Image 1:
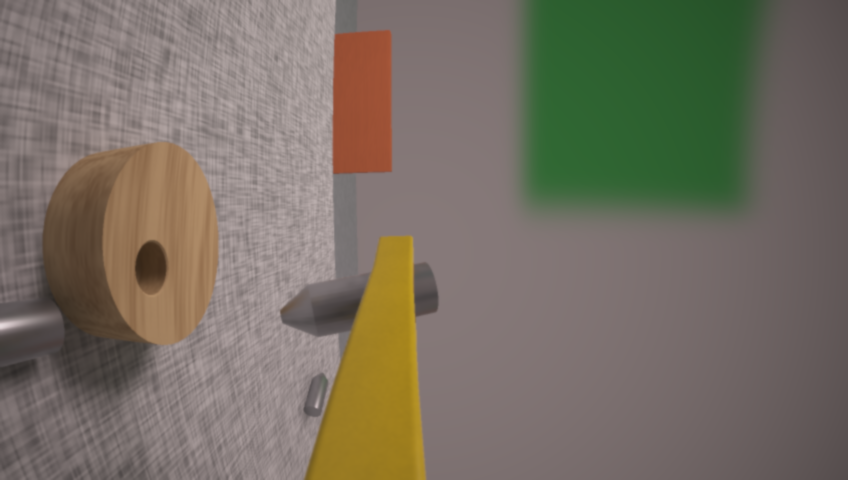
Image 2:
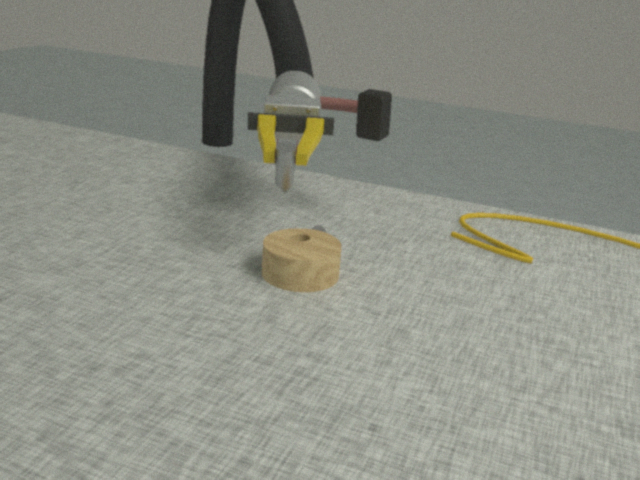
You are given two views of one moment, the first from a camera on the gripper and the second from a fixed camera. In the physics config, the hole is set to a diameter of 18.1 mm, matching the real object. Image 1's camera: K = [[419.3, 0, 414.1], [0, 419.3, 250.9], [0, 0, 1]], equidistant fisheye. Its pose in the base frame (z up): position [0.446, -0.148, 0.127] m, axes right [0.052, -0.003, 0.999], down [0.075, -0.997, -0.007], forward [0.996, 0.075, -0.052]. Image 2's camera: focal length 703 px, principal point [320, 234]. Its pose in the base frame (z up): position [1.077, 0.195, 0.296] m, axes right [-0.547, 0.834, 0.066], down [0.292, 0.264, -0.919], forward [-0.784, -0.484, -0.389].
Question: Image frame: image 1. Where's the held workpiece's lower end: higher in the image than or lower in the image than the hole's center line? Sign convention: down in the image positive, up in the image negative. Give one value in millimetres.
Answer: 15
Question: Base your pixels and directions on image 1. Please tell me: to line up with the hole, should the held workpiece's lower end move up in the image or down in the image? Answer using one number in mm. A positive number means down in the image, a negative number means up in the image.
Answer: -15
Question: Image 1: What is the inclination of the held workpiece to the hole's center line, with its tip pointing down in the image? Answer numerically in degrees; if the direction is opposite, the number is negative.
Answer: 11
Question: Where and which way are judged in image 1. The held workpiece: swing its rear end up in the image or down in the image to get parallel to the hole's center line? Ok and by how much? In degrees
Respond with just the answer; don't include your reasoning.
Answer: 11° down
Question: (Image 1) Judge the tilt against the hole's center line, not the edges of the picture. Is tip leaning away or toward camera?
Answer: toward
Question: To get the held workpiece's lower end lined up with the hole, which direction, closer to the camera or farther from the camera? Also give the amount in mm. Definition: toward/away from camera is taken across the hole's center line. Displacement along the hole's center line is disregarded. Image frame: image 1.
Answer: 10 mm closer
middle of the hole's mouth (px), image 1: [152, 268]
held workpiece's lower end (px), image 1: [281, 316]
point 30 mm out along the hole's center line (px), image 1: [225, 269]
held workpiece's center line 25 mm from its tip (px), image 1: [356, 302]
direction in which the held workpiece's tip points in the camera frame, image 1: [-0.95, 0.17, -0.25]
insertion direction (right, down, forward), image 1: [-1.00, 0.01, 0.05]
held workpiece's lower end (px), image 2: [284, 190]
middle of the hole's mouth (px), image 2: [300, 237]
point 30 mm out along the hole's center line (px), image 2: [302, 207]
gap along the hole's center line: 45 mm
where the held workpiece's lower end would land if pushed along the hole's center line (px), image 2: [282, 236]
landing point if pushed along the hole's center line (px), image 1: [167, 310]
